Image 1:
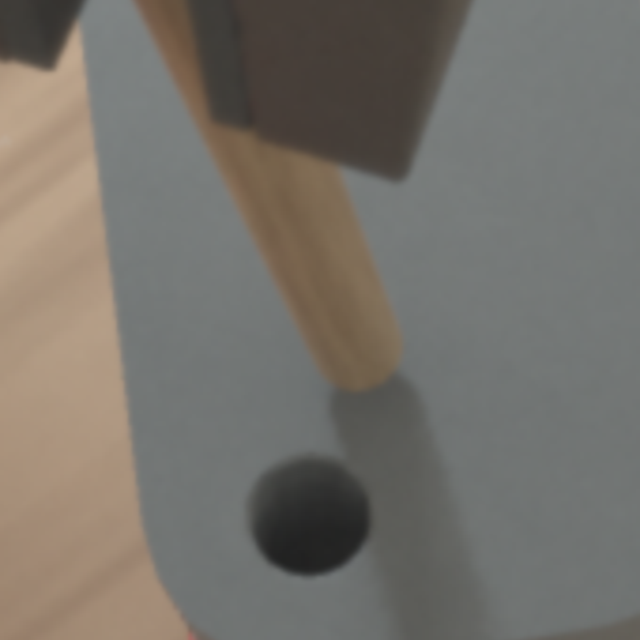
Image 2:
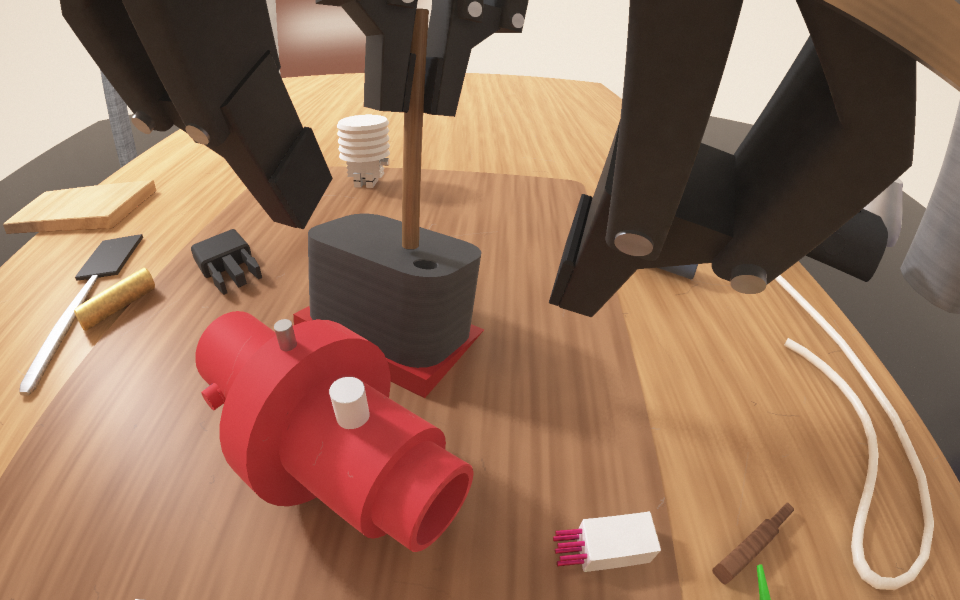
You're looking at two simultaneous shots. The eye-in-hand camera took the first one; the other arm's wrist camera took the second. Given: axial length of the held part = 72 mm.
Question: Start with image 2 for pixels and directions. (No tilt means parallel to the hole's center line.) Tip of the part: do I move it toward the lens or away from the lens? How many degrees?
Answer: Toward the lens, 4°

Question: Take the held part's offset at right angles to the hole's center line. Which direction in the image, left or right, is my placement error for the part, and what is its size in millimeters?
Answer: Left, 5.2 mm

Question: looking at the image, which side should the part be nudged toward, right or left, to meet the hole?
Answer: right

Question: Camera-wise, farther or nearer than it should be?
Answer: Farther

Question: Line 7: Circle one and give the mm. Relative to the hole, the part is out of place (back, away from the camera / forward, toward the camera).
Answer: Back, away from the camera, 8.7 mm

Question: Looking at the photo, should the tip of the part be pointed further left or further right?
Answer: It should be pointed further left.
